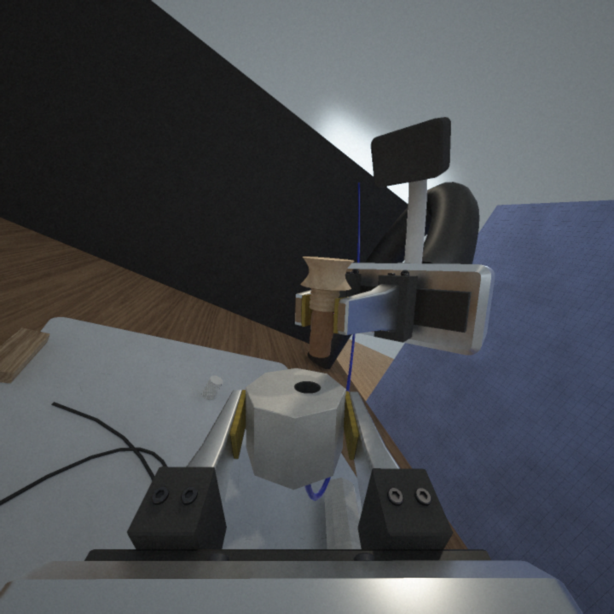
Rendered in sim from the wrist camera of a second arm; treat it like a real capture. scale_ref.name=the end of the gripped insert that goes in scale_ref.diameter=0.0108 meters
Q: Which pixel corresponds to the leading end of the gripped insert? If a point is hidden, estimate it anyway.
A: (319, 353)
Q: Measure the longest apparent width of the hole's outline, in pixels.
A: 24
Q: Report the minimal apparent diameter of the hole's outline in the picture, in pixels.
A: 11
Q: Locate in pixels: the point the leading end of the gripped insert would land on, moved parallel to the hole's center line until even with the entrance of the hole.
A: (318, 379)
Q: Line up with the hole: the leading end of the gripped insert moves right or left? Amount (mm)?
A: 5.3 mm left
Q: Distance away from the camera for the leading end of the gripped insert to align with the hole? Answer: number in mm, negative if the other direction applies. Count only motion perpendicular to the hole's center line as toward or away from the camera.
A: -8.9
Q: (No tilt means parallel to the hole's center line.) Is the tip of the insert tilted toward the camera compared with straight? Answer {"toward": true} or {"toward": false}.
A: {"toward": false}
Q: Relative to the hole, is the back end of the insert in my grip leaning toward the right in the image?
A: Yes
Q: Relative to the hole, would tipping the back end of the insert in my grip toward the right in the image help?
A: No
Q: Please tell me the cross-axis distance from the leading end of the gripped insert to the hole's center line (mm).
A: 10.4
